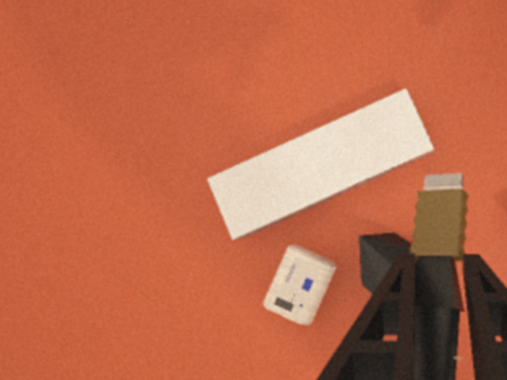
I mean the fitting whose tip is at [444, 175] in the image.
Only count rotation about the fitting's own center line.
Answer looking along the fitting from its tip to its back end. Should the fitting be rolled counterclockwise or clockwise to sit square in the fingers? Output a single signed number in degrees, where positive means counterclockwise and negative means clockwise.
+22
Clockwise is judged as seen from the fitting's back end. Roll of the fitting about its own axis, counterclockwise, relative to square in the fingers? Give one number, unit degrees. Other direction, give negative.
+22
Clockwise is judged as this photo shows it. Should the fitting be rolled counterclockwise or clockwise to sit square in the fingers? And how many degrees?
Clockwise, 22°
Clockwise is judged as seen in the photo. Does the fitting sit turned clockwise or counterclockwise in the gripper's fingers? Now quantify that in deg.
Counterclockwise, 22°
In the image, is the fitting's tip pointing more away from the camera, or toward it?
Away
